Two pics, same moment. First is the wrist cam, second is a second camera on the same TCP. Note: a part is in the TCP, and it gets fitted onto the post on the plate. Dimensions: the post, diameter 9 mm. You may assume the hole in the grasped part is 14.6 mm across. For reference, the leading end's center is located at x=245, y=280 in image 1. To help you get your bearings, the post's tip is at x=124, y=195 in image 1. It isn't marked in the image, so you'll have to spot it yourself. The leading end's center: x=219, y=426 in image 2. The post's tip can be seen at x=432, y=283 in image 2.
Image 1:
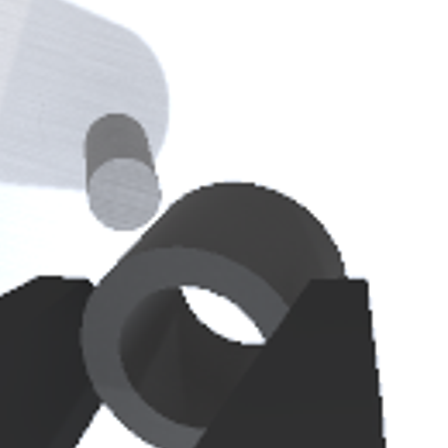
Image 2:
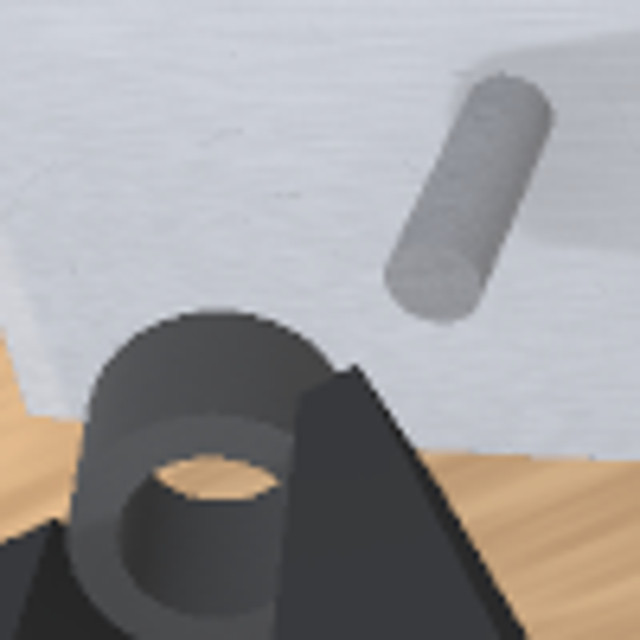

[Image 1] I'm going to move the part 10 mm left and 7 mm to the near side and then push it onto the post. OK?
Not yet. Tilt the part's rear end 24° right, pivoting on its leading end. Then make that move, and push it straight on.
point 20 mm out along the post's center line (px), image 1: x=132, y=243
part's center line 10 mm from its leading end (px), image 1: x=219, y=320
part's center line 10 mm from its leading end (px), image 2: x=216, y=484
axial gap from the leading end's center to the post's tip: 22 mm
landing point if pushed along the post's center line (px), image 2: x=302, y=273
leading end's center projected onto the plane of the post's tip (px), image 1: x=220, y=224
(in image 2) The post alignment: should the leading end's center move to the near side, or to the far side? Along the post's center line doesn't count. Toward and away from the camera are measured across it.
near side
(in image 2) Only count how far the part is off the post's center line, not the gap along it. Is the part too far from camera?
Yes
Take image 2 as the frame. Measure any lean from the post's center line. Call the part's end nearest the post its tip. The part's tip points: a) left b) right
a
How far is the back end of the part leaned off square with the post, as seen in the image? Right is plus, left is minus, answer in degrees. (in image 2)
12°
